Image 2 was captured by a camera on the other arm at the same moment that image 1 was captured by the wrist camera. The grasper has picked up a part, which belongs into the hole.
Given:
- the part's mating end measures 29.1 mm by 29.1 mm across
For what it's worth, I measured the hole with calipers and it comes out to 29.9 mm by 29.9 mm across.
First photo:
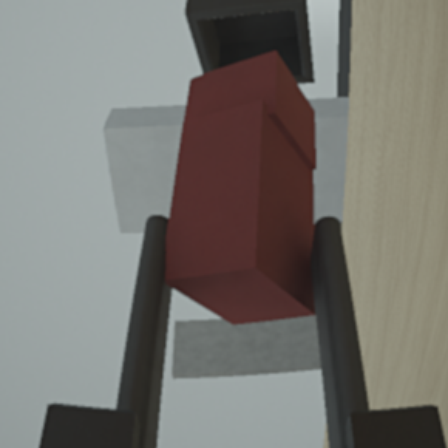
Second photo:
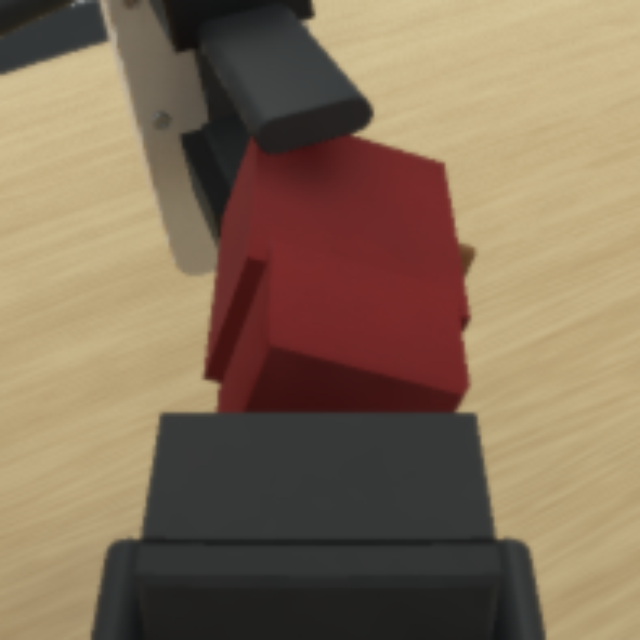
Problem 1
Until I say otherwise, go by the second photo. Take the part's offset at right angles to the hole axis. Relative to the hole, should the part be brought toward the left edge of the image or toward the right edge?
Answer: It should be brought toward the left edge.
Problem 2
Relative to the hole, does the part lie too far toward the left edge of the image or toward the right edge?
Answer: It lies too far toward the right edge.
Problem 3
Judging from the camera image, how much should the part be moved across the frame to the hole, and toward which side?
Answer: 2 mm toward the left
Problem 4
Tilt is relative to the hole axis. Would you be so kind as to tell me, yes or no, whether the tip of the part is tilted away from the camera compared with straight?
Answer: Yes
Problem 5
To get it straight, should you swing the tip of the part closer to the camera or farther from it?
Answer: closer
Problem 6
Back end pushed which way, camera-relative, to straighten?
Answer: Away from the camera.
